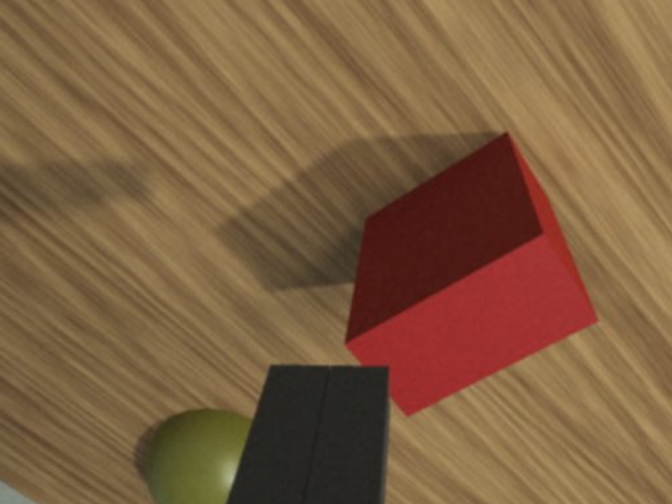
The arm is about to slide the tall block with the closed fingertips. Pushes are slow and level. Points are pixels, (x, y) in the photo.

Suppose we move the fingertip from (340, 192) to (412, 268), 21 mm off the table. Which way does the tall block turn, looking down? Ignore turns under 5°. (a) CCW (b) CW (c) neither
a
